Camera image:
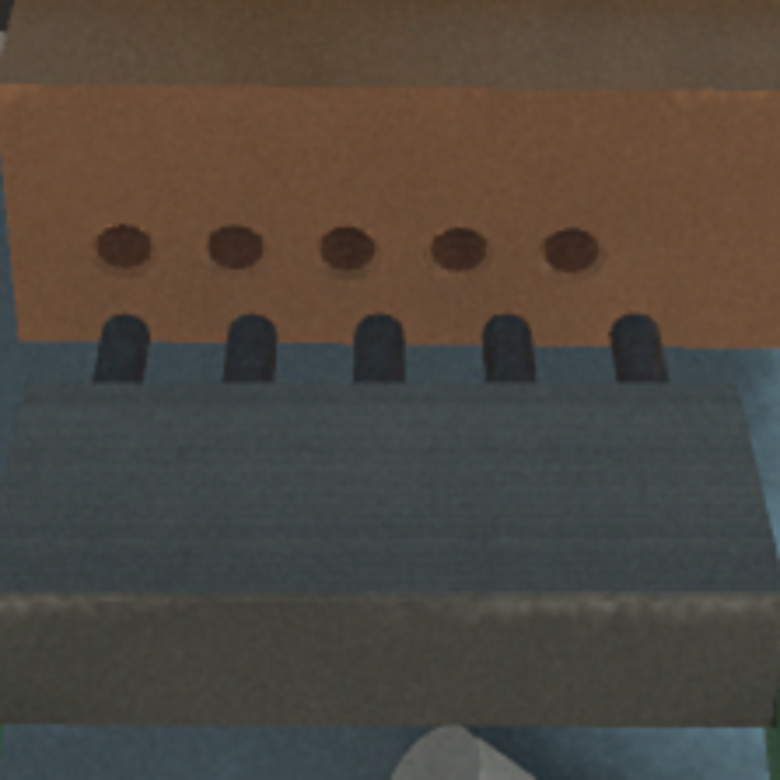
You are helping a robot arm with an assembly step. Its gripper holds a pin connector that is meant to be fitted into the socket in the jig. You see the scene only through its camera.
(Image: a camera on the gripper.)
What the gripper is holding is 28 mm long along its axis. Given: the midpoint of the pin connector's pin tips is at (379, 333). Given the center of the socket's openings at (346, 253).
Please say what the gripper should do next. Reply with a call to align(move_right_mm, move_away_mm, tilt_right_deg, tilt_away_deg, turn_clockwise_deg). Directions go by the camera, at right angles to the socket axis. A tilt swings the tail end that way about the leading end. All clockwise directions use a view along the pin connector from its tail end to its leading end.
align(-2.2, 7.8, 0, 6, 1)
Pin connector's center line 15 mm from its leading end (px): (380, 493)
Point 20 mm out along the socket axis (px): (344, 458)
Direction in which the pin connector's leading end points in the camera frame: [0.02, -0.42, 0.91]
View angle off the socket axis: 40°
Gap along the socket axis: 17.1 mm
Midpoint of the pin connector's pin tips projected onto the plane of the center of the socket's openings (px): (378, 166)
